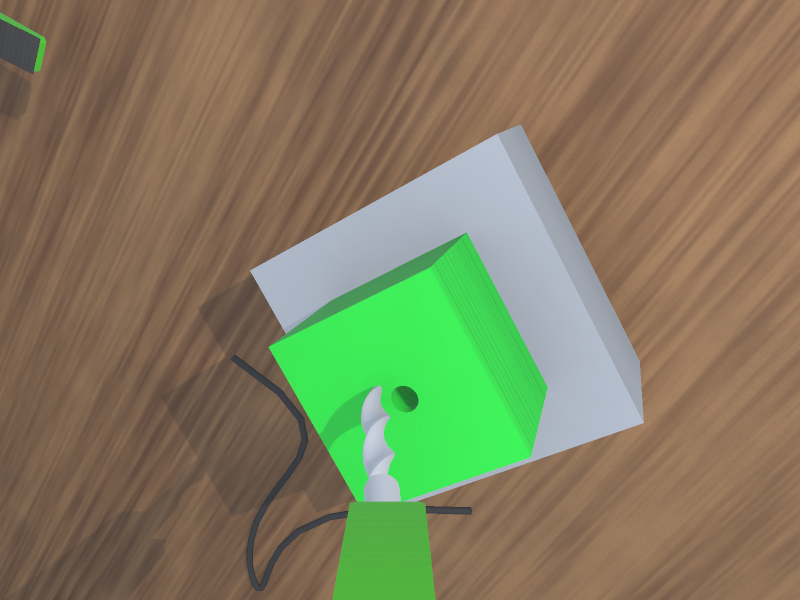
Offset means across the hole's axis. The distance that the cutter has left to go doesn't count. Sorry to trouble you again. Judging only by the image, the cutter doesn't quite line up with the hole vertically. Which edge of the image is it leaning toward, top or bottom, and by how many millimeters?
Top, 0.8 mm
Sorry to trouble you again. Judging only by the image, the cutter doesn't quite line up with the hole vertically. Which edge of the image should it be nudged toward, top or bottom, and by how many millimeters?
Bottom, 0.8 mm
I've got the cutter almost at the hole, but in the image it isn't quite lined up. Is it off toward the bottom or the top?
top
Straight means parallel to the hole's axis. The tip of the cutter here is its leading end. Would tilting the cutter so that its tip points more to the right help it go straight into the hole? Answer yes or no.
yes
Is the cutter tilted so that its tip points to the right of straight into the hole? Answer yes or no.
no
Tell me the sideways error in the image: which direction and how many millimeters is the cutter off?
Left, 8.2 mm
